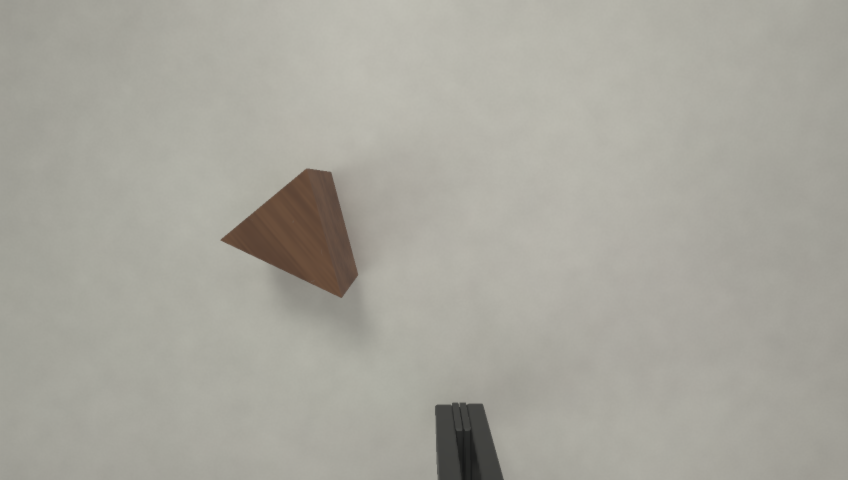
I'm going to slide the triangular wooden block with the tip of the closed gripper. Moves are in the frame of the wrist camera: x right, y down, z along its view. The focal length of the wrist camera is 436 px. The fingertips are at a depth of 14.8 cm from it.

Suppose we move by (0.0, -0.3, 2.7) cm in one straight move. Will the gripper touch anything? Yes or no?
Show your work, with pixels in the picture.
Path of the gripper's tip: (459, 429) to (453, 391)
Height above the table: 1.1 cm to -1.7 cm
After 1.1 cm, a finger hits the table at (461, 387).
Answer: Yes
